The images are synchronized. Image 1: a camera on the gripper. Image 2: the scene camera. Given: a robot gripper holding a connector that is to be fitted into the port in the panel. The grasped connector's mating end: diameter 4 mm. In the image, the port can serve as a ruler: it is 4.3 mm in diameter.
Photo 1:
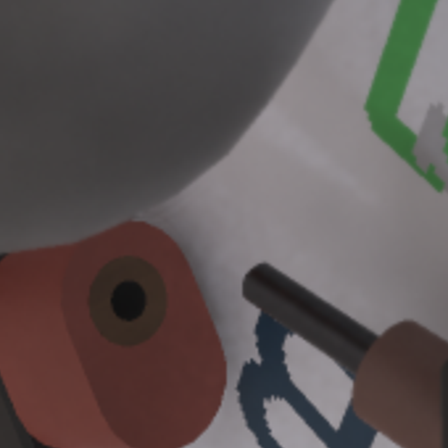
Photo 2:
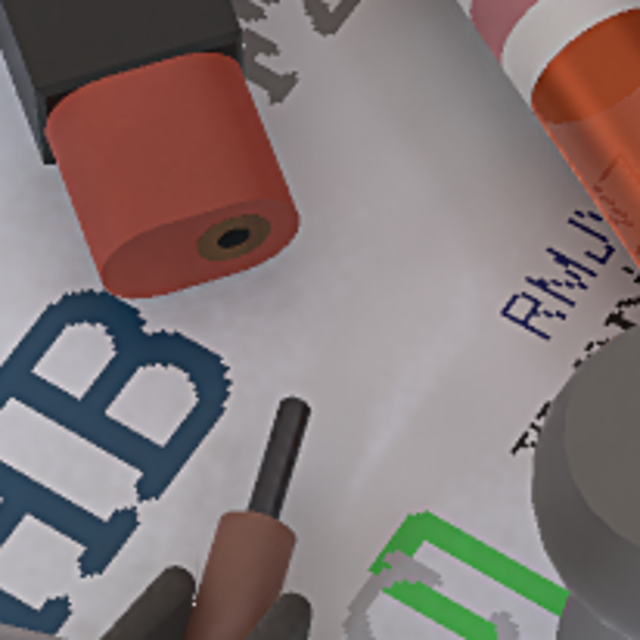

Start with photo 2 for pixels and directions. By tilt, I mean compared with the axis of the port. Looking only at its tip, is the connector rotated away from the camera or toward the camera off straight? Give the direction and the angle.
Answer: Away from the camera, 6°
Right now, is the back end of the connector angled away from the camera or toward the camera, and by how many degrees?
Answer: Toward the camera, 6 degrees
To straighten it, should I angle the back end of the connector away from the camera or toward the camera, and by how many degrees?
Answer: Away from the camera, 6 degrees
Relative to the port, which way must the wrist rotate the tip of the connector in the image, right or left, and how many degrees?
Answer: Left, 33 degrees
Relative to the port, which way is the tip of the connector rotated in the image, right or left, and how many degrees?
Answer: Right, 33 degrees
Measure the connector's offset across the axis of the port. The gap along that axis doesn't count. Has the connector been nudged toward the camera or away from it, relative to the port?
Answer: Away from it
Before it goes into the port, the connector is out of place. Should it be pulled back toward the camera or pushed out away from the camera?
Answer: Pulled back
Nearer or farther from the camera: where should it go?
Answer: nearer
